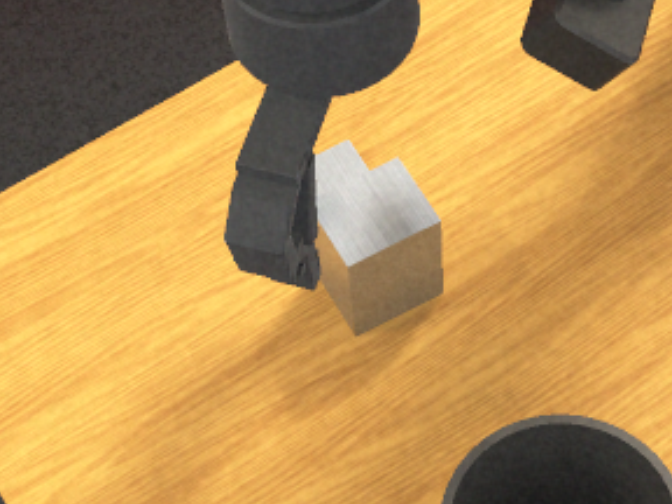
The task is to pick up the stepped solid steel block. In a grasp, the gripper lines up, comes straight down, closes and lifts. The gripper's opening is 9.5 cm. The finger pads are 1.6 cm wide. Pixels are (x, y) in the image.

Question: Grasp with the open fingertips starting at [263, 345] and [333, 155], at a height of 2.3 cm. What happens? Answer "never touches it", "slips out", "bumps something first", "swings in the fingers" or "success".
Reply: slips out
